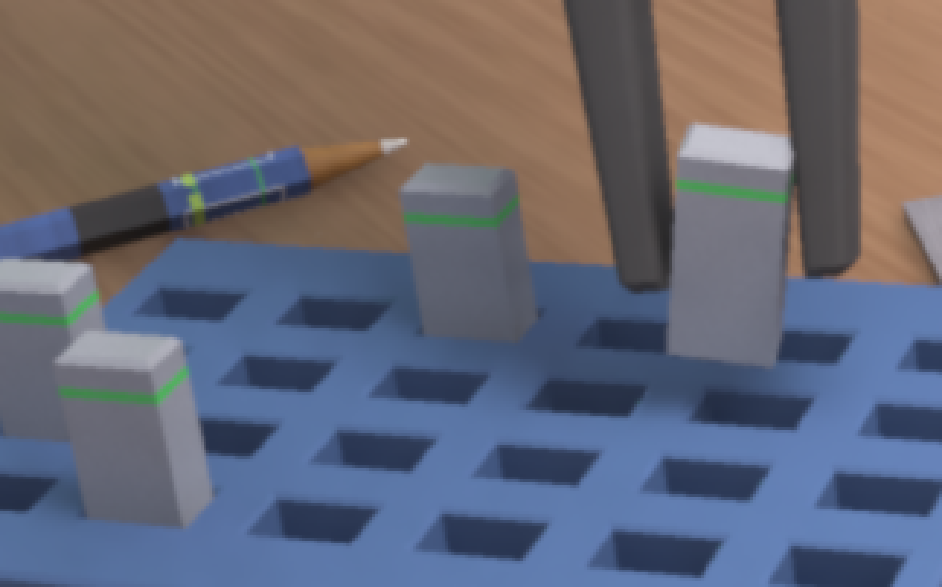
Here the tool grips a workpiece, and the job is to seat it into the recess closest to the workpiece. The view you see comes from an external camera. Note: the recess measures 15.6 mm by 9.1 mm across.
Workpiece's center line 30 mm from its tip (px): (737, 161)
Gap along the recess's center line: 8.2 mm
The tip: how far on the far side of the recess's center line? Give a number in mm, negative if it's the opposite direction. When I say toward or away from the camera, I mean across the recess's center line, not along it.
2.0
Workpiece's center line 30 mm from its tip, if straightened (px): (698, 152)
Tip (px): (724, 350)
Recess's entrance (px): (749, 407)
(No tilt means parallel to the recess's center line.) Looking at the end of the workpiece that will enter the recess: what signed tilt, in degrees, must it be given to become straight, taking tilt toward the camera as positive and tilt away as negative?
6°
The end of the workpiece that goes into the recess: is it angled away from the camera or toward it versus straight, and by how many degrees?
Away from the camera, 6°
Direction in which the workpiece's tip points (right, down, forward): [-0.08, 0.89, 0.46]
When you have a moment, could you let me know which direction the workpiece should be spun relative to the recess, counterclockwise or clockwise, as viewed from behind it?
Clockwise
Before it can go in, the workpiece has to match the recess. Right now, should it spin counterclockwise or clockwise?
clockwise
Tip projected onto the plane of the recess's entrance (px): (731, 402)
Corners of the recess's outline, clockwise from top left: (708, 386), (813, 394), (792, 428), (685, 419)
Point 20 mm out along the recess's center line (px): (733, 277)
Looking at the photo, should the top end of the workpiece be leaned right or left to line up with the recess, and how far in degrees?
Left, 9°
